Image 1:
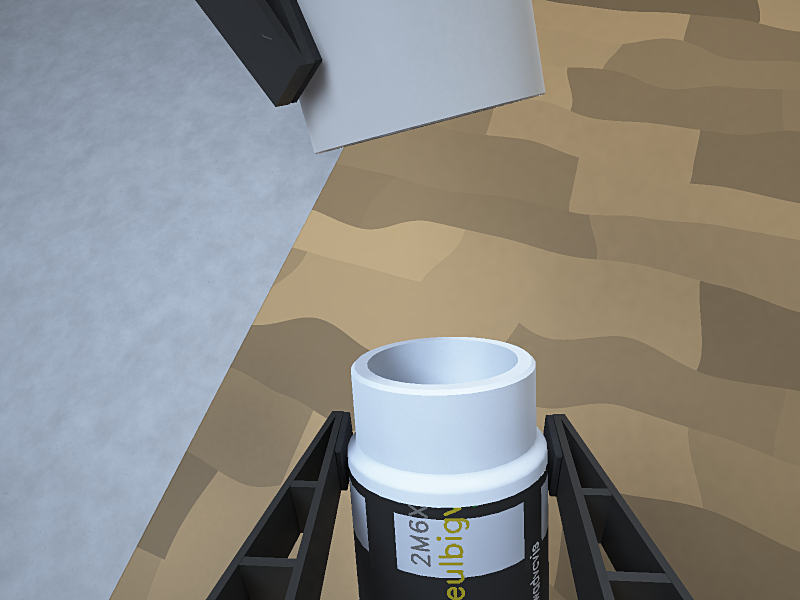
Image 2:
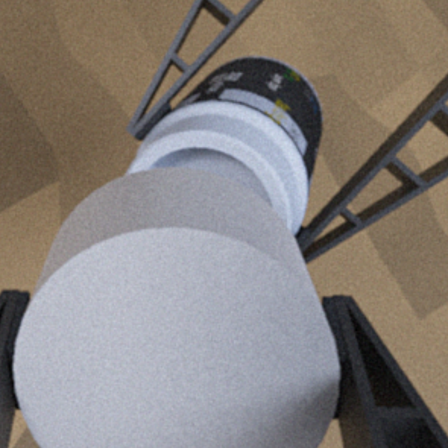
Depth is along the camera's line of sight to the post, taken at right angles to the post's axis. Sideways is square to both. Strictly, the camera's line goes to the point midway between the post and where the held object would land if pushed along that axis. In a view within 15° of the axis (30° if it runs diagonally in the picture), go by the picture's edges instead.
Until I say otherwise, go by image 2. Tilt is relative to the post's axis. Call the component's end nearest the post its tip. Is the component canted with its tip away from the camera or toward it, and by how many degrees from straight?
Tip away from the camera, 5.9°

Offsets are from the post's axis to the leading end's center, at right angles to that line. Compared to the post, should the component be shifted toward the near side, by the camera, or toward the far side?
Toward the far side, 7.8 mm.

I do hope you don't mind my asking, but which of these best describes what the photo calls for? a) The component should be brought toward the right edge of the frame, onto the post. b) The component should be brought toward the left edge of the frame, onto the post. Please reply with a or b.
b

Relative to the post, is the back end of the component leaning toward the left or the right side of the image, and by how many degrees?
Toward the right side, 11.8 degrees

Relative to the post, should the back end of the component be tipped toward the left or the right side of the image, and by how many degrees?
Toward the left side, 11.8 degrees

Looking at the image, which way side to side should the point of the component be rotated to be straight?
Right
